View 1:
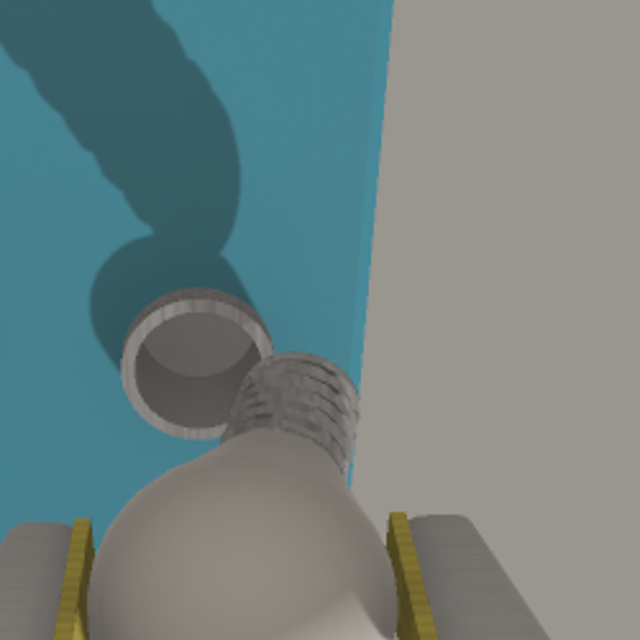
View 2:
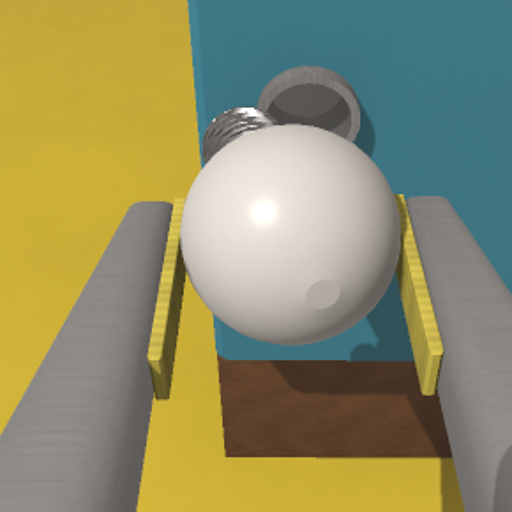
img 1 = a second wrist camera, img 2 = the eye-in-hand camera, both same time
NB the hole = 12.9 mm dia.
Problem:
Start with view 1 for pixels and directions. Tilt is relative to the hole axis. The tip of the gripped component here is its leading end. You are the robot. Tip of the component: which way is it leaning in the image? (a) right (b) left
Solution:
a

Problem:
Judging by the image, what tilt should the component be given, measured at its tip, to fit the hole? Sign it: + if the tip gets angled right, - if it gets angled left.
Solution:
-16°

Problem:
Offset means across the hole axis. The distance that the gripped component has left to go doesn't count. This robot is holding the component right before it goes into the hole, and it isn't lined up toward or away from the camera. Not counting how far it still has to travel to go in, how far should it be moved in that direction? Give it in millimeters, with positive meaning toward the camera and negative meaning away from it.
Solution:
+1 mm

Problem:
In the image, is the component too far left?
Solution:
No

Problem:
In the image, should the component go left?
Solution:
Yes

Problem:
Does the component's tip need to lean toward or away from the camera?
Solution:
It needs to lean away from the camera.
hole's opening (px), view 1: [198, 372]
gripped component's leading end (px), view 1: [300, 399]
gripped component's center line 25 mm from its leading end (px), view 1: [245, 592]
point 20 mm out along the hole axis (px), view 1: [200, 478]
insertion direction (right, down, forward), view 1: [-0.03, -0.59, 0.81]
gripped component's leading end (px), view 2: [241, 144]
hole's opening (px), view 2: [308, 121]
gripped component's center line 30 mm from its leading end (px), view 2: [299, 250]
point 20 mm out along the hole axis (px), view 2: [313, 205]
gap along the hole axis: 6 mm
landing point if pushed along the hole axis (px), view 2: [243, 121]
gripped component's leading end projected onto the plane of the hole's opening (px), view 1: [295, 371]
